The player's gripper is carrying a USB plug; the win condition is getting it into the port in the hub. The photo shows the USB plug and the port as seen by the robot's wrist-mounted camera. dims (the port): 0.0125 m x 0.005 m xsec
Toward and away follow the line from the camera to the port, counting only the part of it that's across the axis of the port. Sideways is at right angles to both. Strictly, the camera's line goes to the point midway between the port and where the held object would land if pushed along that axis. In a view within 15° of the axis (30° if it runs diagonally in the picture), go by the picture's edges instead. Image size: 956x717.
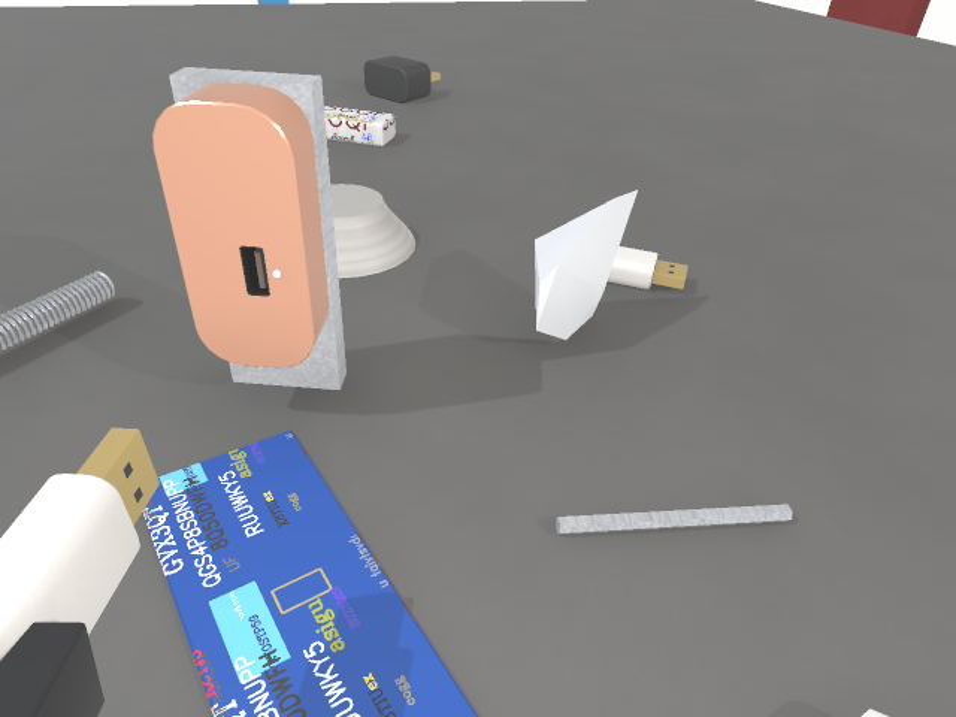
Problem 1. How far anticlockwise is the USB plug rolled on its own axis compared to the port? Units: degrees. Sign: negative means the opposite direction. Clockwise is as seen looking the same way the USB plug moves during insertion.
3

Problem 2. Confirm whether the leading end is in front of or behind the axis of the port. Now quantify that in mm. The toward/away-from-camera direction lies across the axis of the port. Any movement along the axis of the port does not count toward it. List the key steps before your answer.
Leading end at [136, 455], port at [255, 271]
Gap along the axis ≈ 63.4 mm
Pushed straight in, it lands at [266, 268]
Its miss has a component of 8.4 px toward the viewer
Scale that way ≈ 3.48 px/mm
Offset = 8.4 / 3.48 = 2.4 mm
=> In front, 2.4 mm

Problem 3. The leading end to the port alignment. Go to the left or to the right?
Left

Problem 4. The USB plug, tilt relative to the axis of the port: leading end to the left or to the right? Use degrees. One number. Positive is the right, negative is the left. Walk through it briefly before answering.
Leading end at [136, 455]
30 mm back along its center line: [19, 625]
If it were straight, that would be at [19, 625]
The difference has a component of 0.0 px to the left
At about 8.78 px/mm, that's 0.0 / 8.78 = 0.0 mm
Its back end leans asin(0.0 / 30) = 0° that way
=> 0

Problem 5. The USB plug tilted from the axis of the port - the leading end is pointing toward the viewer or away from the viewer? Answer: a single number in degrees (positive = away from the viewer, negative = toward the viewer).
0
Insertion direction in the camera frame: [0.07, -0.58, 0.81]
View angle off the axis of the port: 35°
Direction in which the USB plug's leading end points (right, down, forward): [0.07, -0.58, 0.81]
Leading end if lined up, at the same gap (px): [121, 459]
